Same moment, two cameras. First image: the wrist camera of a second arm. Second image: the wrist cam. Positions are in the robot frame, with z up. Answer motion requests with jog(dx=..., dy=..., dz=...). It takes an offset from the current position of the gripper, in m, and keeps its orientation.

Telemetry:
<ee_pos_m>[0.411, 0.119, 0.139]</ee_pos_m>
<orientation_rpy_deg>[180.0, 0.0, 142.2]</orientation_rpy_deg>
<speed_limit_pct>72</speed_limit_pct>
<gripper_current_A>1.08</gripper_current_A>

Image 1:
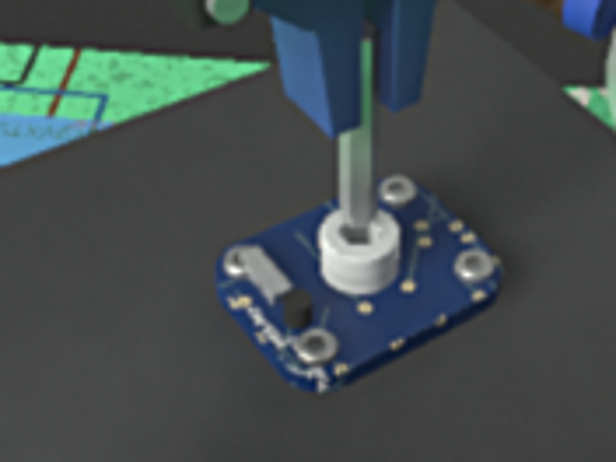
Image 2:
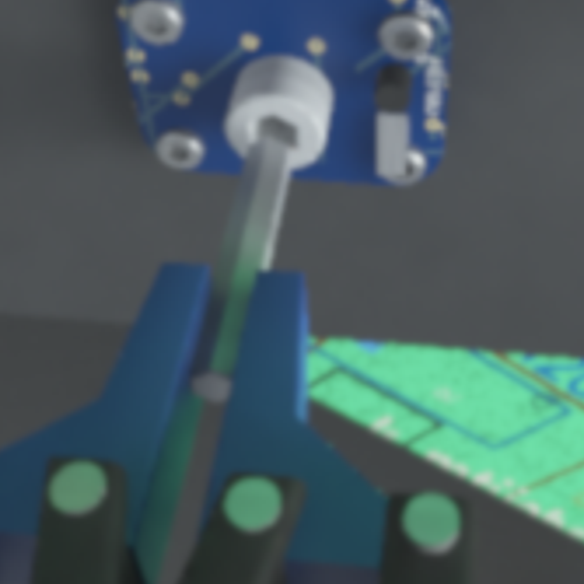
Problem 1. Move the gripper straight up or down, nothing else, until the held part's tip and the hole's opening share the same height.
jog(dx=0.000, dy=0.000, dz=-0.003)
